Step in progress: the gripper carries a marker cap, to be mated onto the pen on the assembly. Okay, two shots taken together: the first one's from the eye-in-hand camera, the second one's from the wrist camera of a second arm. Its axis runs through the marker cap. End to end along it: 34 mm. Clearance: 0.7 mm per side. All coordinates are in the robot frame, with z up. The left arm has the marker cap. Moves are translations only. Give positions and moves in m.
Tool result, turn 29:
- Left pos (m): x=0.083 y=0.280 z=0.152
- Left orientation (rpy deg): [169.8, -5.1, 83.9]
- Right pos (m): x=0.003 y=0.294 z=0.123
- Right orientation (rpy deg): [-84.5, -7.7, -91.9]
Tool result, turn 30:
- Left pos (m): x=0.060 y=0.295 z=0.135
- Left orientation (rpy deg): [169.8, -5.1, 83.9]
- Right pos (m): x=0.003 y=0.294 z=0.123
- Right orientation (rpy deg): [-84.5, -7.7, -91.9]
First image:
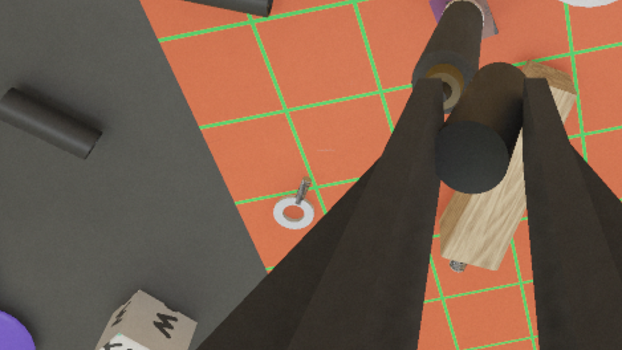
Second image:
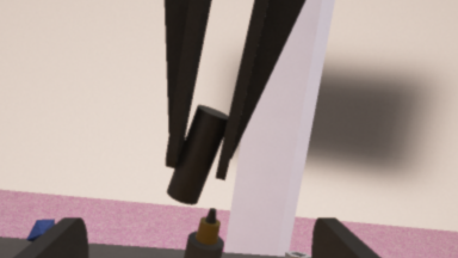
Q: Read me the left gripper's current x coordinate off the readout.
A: 0.060 m
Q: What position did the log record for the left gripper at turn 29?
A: x=0.083 y=0.280 z=0.152
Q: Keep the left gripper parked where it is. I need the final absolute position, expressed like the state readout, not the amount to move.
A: x=0.060 y=0.295 z=0.135
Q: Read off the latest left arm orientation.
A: [169.8, -5.1, 83.9]
